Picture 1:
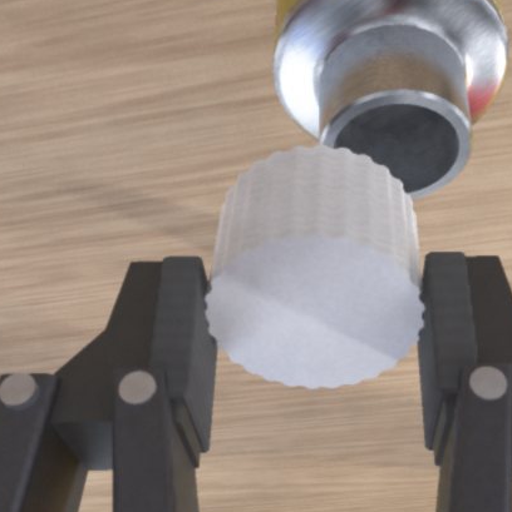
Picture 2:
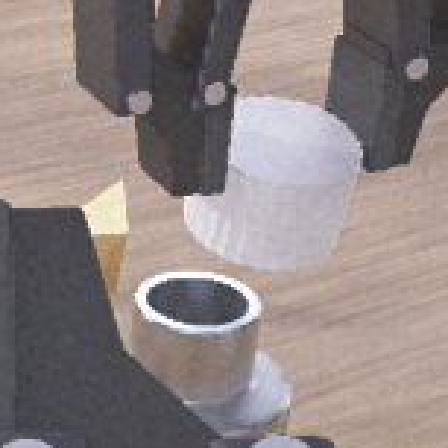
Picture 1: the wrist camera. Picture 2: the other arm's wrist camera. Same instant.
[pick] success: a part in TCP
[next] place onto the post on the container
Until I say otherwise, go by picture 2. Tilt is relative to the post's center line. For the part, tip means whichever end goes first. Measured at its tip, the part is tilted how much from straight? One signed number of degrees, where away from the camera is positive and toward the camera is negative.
+9°

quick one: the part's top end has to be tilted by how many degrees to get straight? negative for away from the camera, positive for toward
-9°

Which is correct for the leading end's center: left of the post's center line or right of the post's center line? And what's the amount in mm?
10.9 mm right

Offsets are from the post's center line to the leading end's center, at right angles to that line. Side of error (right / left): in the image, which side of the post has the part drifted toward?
Right

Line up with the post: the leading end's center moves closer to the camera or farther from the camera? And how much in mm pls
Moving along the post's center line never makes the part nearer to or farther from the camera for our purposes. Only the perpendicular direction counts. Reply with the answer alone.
7.9 mm closer
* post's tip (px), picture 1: (395, 152)
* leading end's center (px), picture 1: (318, 228)
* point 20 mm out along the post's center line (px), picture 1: (402, 243)
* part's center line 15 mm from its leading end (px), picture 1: (315, 291)
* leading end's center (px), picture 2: (259, 223)
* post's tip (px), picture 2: (197, 300)
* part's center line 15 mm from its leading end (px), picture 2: (276, 163)
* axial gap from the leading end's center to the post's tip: 15.5 mm
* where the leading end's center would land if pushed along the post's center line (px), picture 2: (251, 288)
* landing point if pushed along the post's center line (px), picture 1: (318, 159)
